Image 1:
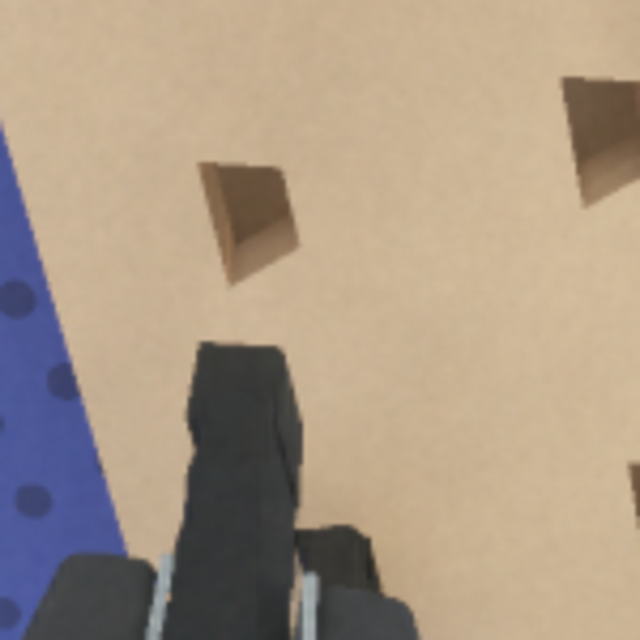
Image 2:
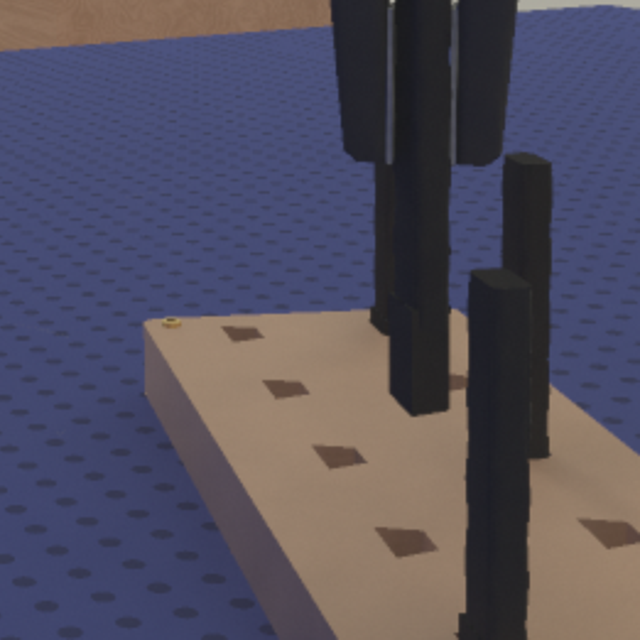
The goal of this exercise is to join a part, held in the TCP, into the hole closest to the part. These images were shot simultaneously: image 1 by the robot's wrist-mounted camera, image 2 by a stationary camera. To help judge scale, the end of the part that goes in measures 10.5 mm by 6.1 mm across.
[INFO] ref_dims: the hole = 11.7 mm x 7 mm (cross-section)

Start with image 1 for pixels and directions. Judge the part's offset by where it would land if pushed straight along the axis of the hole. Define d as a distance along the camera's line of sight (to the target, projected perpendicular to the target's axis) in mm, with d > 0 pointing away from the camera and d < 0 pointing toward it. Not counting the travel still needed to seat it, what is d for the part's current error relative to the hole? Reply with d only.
6.8
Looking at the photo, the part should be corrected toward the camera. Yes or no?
Yes
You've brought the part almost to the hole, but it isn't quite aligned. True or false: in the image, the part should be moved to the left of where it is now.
True
